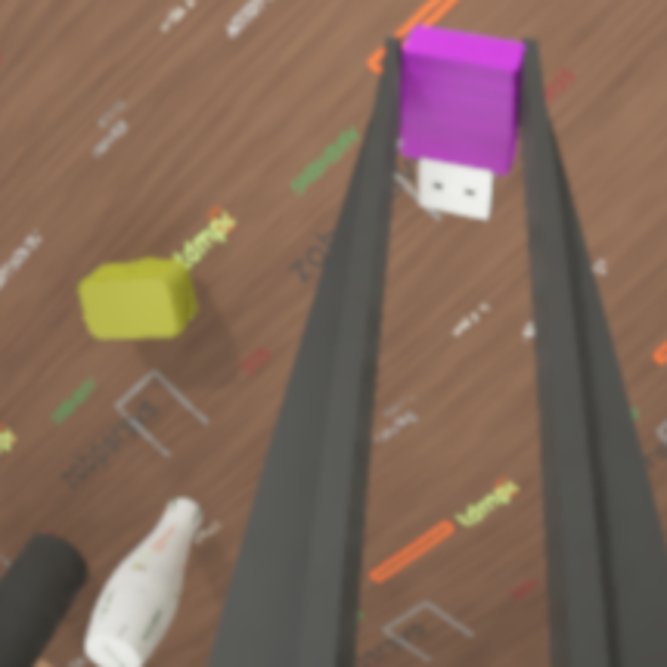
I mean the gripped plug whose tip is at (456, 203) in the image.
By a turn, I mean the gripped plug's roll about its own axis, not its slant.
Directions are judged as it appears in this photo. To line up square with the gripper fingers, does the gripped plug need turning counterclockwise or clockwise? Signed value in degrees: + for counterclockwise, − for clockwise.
13

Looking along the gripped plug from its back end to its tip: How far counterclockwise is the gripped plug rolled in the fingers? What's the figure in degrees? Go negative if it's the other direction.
-13

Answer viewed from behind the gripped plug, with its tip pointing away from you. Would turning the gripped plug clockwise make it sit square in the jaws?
no

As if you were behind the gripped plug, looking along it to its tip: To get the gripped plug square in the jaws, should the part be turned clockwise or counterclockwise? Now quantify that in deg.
counterclockwise, 13°
